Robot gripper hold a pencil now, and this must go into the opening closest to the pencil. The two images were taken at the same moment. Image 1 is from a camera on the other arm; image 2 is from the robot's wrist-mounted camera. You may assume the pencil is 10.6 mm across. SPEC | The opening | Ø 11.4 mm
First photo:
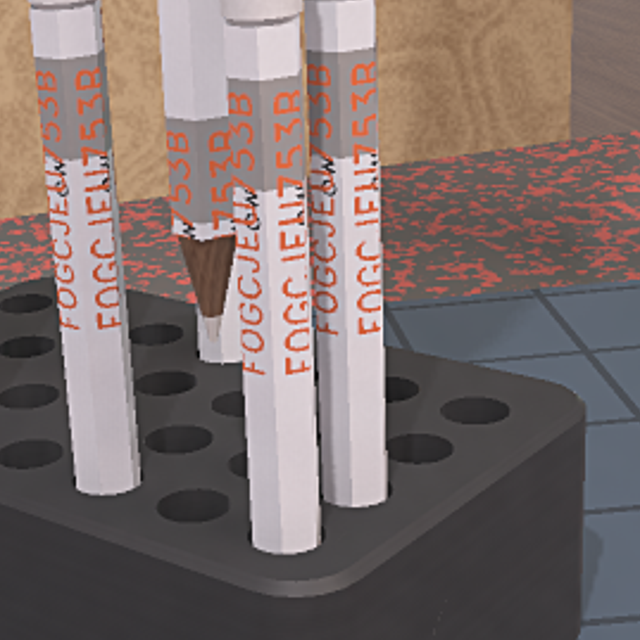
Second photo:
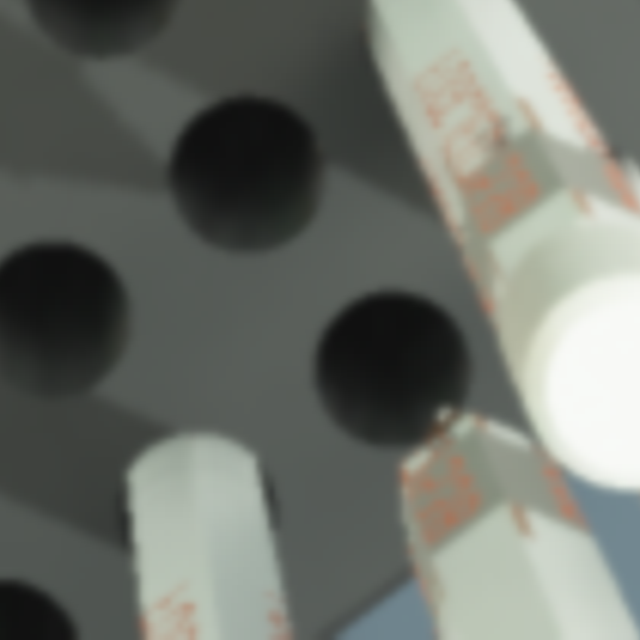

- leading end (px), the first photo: (213, 341)
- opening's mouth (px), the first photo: (193, 505)
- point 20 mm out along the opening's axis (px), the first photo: (185, 384)
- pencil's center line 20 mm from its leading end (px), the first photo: (206, 209)
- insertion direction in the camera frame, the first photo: [0.08, 0.92, 0.38]
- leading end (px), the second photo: (447, 417)
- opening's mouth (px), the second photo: (392, 369)
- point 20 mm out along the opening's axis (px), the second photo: (421, 455)
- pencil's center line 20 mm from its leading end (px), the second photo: (485, 514)
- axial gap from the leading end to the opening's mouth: 26.6 mm
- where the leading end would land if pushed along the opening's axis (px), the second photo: (406, 307)
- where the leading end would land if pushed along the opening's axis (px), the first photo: (224, 503)
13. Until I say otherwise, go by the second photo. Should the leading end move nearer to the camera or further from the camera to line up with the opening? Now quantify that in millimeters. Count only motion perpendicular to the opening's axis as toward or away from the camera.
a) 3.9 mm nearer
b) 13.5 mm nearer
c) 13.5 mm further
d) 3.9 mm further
d
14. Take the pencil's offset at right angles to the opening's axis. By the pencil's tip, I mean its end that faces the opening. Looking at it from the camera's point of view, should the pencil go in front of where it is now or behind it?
behind
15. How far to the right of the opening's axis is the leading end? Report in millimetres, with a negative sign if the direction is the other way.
2.4
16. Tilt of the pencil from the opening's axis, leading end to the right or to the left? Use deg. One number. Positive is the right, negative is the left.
0
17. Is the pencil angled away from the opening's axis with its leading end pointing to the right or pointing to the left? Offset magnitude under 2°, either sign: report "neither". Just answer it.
neither
